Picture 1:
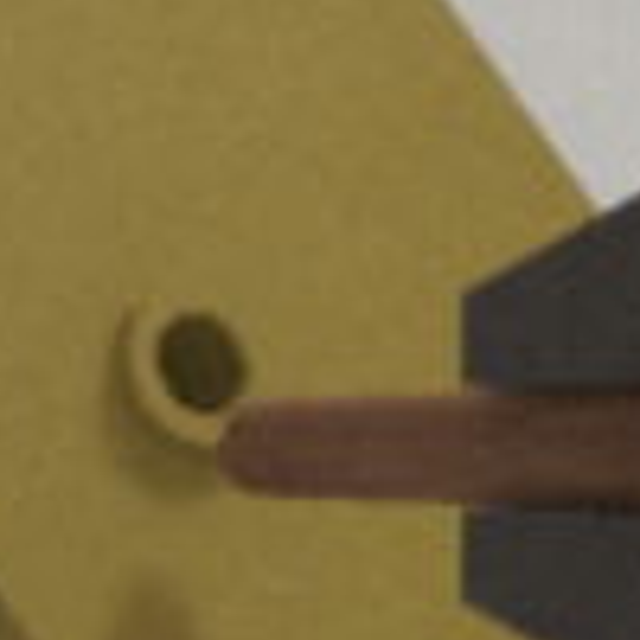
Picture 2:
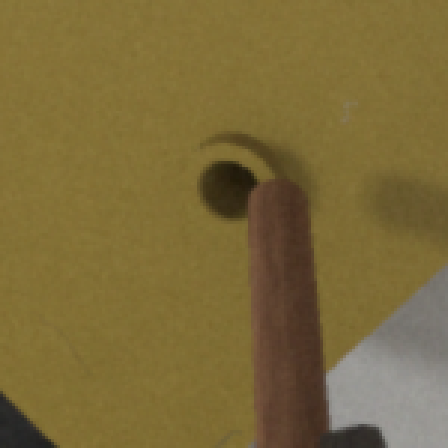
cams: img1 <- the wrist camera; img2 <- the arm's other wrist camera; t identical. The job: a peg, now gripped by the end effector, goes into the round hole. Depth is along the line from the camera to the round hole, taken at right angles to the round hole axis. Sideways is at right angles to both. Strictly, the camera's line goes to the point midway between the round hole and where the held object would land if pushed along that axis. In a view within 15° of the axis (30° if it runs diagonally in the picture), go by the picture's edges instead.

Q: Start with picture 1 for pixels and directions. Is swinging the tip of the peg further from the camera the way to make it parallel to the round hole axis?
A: No
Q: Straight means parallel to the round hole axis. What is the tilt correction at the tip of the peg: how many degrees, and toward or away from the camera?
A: 17° toward the camera
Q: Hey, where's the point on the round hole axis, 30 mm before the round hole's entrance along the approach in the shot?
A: (576, 153)
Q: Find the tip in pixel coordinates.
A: (263, 448)
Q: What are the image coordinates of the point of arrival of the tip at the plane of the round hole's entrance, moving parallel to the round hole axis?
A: (222, 468)
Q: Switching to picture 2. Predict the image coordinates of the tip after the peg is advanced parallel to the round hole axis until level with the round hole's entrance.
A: (290, 181)
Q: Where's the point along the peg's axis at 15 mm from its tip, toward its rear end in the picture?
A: (286, 332)
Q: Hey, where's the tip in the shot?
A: (277, 203)
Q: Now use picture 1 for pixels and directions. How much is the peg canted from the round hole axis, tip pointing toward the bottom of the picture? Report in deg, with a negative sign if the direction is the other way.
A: -9
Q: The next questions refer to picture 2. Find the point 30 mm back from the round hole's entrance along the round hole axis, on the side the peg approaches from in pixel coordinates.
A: (86, 410)
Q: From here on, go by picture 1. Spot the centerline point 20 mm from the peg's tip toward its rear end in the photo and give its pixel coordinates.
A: (440, 448)
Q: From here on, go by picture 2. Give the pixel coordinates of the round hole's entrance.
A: (230, 192)
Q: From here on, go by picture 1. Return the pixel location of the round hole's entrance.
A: (203, 364)
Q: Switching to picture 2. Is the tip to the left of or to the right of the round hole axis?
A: Right
